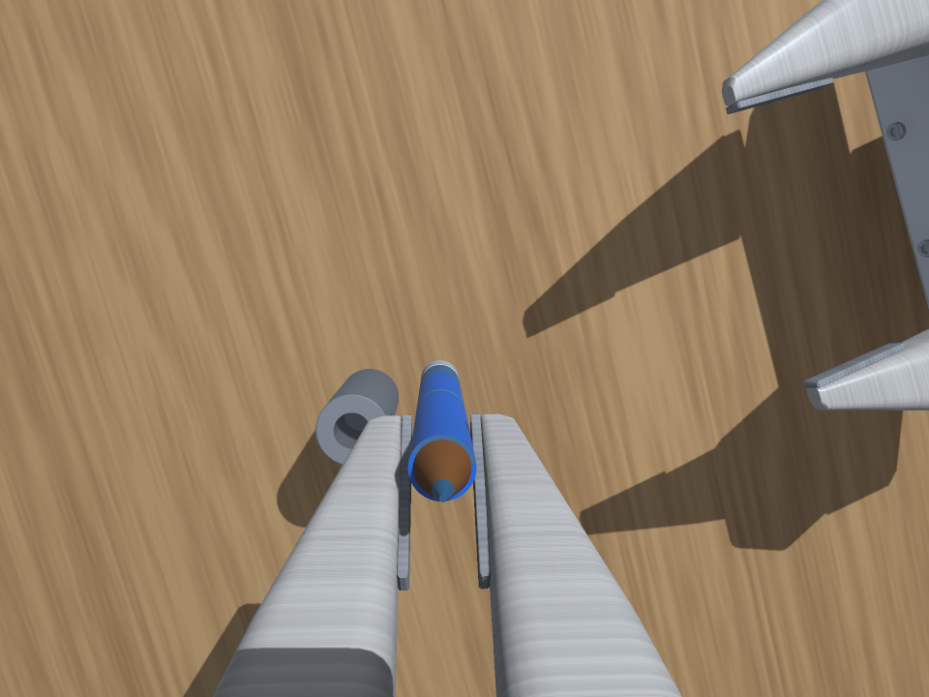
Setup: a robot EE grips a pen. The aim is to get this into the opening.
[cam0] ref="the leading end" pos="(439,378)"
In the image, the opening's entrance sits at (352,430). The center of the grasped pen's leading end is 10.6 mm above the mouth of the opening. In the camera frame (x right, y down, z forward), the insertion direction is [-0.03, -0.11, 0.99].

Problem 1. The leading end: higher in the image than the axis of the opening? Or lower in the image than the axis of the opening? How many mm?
15.9 mm higher
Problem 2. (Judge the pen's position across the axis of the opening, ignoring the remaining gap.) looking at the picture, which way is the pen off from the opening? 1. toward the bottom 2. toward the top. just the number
2
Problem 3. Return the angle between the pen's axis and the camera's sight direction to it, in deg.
9
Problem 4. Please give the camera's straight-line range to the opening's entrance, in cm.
19.4 cm
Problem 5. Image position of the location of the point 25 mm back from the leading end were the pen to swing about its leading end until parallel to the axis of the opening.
(440,395)
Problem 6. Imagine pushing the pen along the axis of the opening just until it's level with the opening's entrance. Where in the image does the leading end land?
(439,372)
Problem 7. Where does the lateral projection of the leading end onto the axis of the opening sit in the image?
(347,440)
